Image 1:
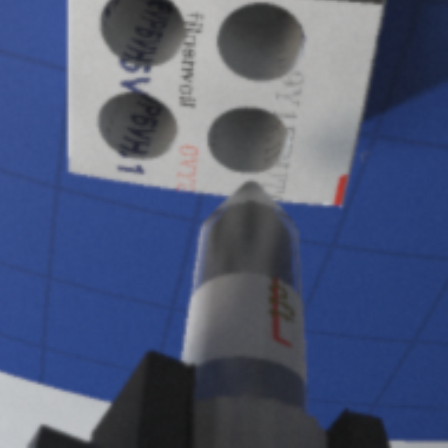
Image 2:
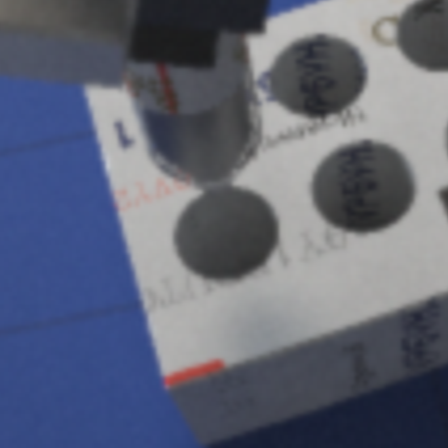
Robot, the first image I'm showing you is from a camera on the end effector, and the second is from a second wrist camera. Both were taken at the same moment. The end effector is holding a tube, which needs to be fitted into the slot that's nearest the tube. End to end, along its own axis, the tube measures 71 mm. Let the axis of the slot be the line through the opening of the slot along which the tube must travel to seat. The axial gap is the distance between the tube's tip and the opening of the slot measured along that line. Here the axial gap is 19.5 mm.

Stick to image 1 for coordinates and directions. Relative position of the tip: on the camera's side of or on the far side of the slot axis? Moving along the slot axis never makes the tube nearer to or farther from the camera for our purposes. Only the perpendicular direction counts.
Camera's side
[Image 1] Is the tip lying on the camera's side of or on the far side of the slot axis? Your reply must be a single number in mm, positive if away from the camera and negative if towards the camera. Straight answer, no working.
-1
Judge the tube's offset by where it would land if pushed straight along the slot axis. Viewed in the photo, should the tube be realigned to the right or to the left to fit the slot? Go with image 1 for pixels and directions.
Left
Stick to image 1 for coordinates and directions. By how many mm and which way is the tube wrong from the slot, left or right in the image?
1 mm right
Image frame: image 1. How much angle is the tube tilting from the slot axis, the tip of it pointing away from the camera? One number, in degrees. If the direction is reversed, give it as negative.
2
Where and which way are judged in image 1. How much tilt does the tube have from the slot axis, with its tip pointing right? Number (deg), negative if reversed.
-1
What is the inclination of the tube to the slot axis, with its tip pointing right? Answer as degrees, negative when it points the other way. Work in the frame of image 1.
-1
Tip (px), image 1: (251, 189)
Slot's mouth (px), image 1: (248, 141)
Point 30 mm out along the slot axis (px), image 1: (241, 225)
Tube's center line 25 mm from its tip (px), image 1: (248, 270)
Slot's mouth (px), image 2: (226, 232)
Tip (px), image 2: (216, 183)
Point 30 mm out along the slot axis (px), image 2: (195, 145)
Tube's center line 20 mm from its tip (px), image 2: (199, 118)
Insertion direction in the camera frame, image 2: [0.22, 0.60, 0.77]
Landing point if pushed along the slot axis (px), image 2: (234, 237)
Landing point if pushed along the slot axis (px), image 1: (254, 137)
